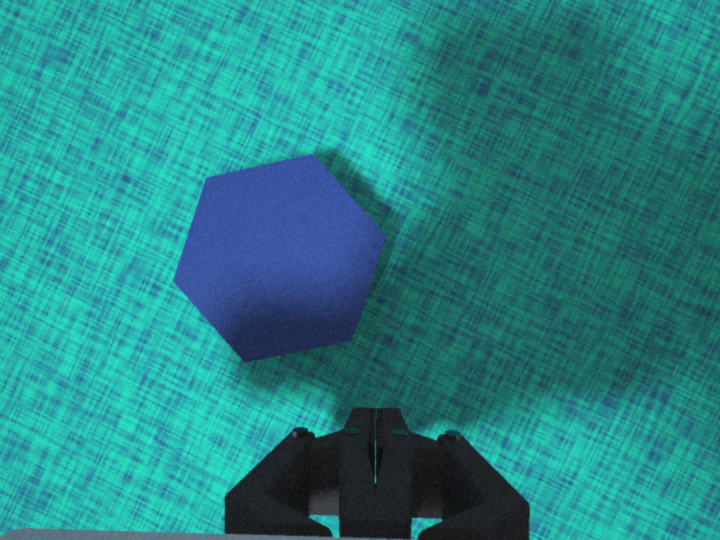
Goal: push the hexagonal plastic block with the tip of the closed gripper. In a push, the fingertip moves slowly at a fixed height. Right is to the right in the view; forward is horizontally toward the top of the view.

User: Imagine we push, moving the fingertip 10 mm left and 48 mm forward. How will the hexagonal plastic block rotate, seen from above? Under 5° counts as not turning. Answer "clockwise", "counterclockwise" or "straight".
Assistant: counterclockwise

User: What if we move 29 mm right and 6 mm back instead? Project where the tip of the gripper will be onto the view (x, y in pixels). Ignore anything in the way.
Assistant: (456, 451)

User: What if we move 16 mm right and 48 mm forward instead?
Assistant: (419, 301)

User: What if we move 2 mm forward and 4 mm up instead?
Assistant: (374, 434)
